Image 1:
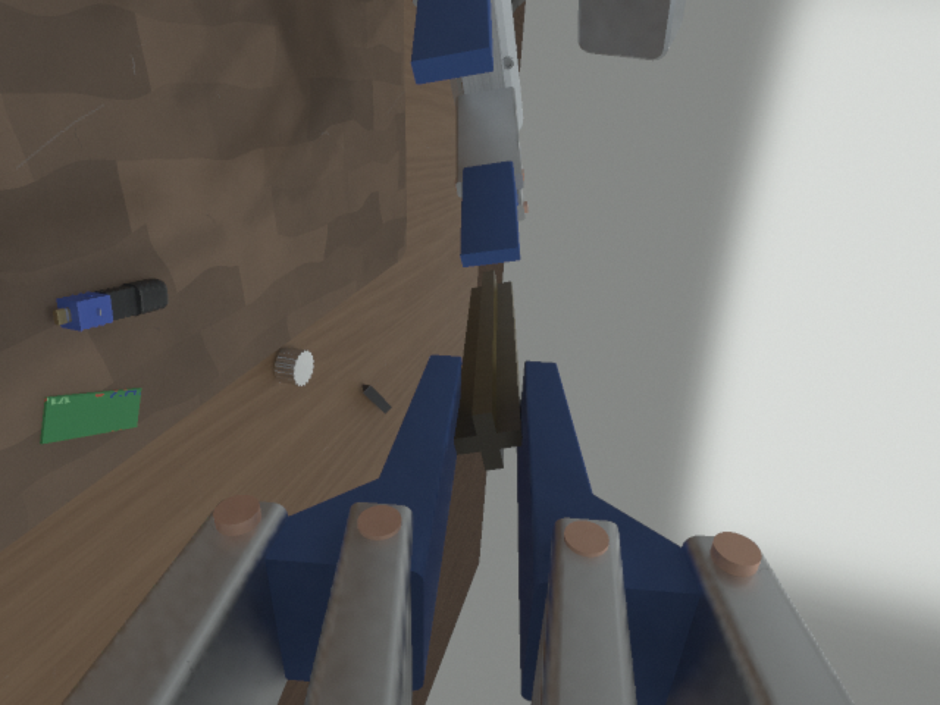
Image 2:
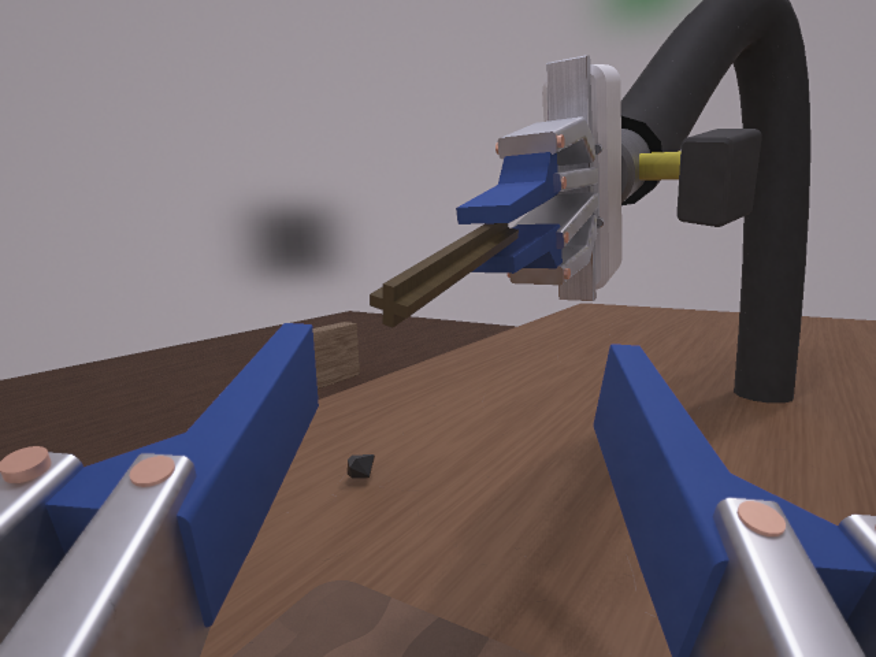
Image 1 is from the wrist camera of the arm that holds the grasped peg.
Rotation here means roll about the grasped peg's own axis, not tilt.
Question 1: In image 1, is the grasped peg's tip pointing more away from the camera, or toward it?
Away

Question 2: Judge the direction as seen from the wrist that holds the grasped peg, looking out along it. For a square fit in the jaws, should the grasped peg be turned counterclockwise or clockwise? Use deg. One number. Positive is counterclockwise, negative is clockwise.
-14

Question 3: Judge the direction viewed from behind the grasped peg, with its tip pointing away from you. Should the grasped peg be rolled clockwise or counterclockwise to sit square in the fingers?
Clockwise

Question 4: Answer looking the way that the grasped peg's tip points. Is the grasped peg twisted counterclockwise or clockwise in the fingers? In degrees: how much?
14 deg counterclockwise
